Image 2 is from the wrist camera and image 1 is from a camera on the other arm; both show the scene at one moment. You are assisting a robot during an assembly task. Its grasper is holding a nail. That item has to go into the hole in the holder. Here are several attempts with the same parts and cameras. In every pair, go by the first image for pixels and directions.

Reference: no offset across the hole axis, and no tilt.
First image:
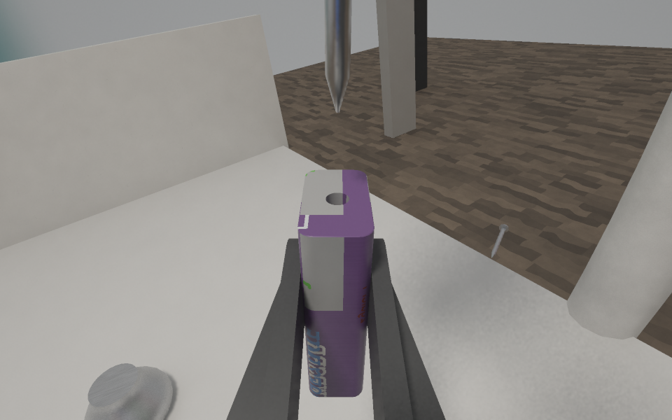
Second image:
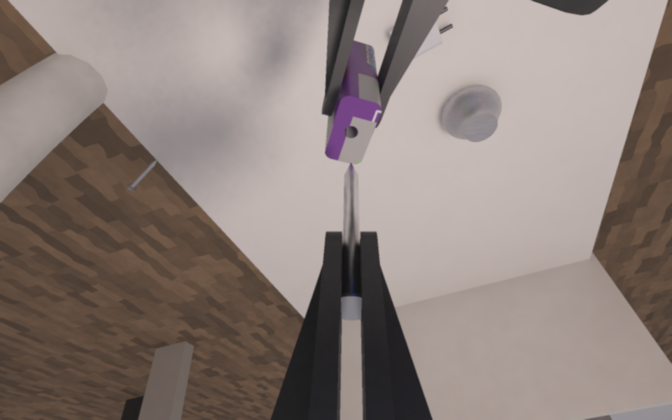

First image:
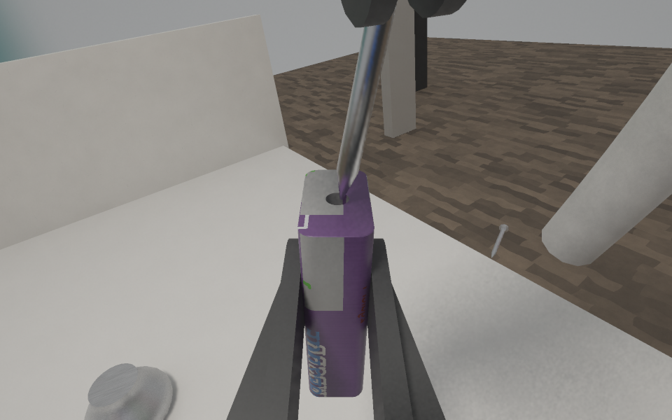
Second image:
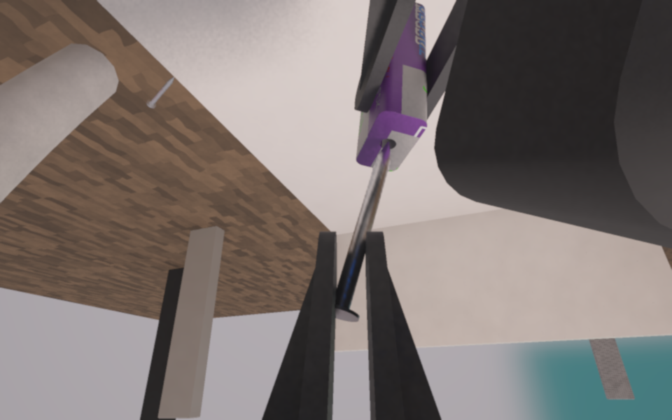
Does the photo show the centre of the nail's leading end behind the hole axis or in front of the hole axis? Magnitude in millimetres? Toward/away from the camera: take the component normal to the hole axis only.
3 mm in front

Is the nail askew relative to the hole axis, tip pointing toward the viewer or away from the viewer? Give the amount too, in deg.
3° toward

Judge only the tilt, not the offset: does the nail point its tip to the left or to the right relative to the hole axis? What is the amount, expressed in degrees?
10° left
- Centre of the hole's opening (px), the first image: [337, 198]
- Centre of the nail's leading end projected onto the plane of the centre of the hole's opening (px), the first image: [341, 205]
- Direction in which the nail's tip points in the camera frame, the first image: [-0.17, 0.84, 0.51]

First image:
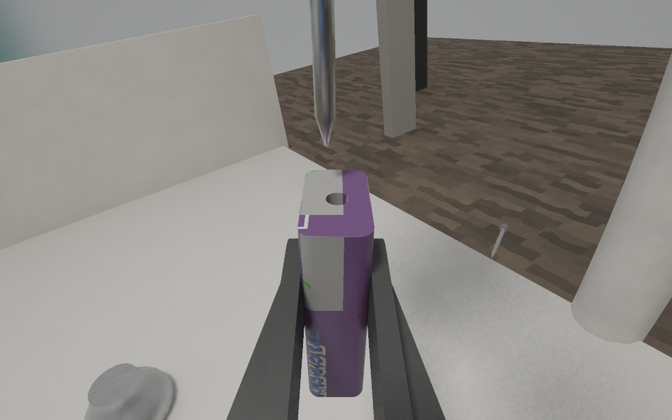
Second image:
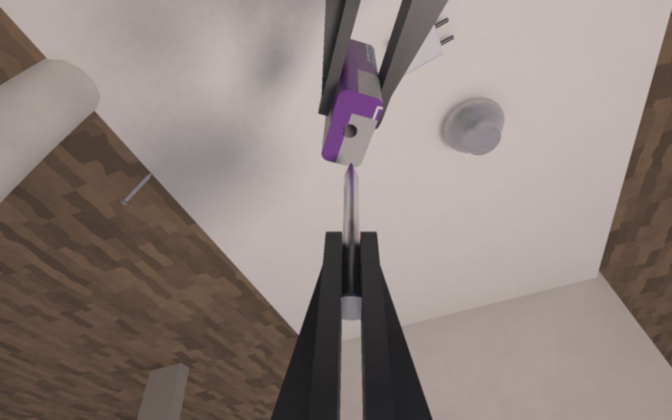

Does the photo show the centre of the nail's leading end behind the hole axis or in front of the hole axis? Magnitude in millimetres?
8 mm behind

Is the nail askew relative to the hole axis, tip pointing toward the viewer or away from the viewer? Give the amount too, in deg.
3° toward

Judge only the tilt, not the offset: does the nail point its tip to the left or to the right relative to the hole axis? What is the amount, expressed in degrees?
1° right
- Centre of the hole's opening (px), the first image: [337, 198]
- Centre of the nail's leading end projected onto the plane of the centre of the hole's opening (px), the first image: [327, 184]
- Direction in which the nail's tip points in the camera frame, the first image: [0.02, 0.86, 0.51]

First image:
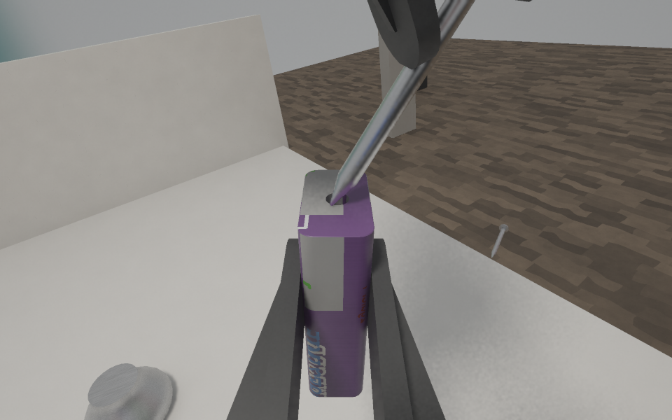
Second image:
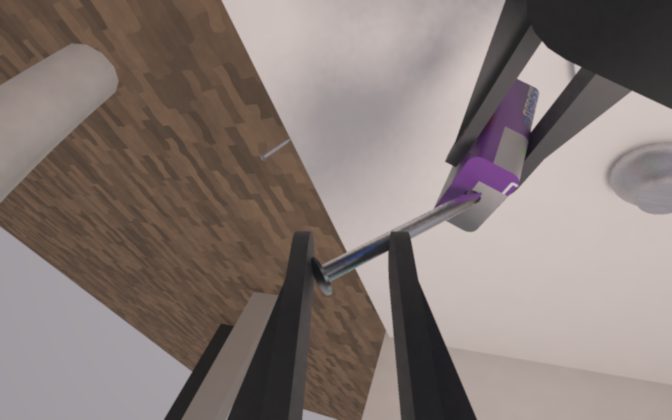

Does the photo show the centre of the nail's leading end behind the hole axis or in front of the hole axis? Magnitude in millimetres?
4 mm in front

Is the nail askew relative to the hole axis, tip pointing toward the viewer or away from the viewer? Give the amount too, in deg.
11° toward

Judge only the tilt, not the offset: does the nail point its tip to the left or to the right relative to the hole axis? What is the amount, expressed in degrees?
31° left
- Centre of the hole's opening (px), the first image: [337, 198]
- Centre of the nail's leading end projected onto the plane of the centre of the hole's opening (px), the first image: [330, 206]
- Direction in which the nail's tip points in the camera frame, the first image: [-0.51, 0.80, 0.32]

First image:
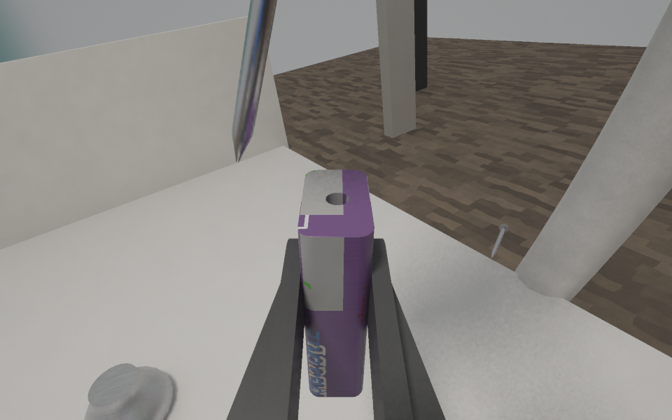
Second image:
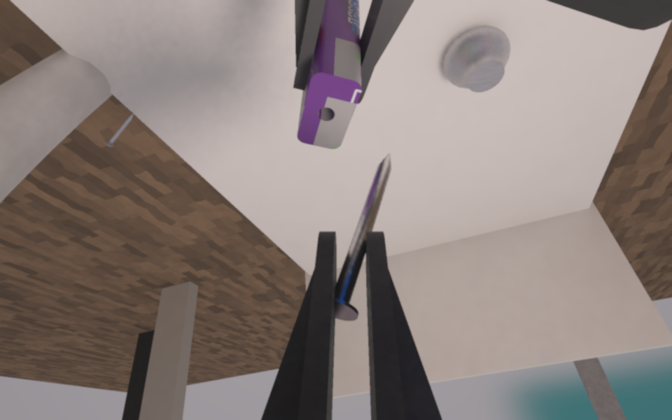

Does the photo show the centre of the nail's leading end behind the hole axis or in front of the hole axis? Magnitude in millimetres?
8 mm behind

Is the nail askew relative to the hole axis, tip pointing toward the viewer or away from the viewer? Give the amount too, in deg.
2° toward

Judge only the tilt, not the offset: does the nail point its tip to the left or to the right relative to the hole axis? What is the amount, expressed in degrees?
16° left
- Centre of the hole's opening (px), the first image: [337, 198]
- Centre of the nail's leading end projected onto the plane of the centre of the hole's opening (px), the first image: [242, 190]
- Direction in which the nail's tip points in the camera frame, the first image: [-0.27, 0.84, 0.47]
